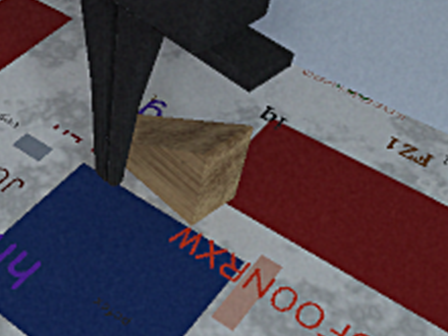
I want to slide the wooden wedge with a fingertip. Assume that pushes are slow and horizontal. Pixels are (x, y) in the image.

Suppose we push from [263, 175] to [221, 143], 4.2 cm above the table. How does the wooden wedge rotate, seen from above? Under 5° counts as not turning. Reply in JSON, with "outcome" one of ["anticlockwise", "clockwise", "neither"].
{"outcome": "neither"}
